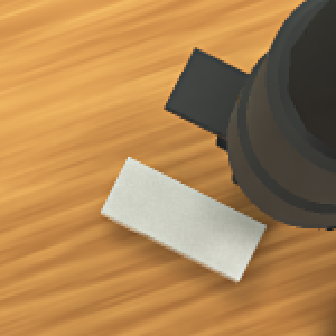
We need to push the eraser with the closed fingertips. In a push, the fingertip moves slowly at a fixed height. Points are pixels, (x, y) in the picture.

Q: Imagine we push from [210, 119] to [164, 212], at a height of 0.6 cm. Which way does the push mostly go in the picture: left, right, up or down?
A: down

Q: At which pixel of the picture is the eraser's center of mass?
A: [183, 220]

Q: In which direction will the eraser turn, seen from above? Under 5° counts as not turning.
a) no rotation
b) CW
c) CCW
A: c
